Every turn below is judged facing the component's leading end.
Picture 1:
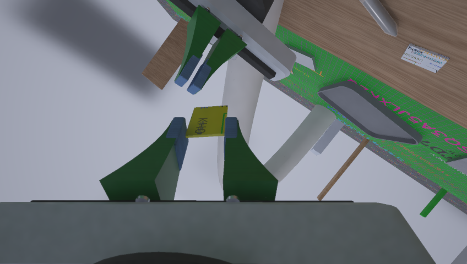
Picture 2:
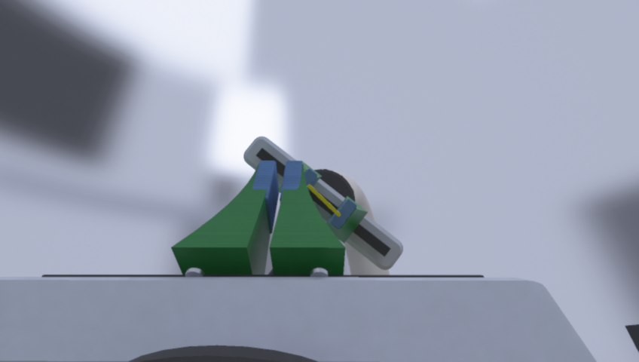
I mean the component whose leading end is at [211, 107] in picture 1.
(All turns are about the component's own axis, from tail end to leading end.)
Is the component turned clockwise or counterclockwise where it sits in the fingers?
Clockwise
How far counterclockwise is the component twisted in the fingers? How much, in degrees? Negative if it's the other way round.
-6
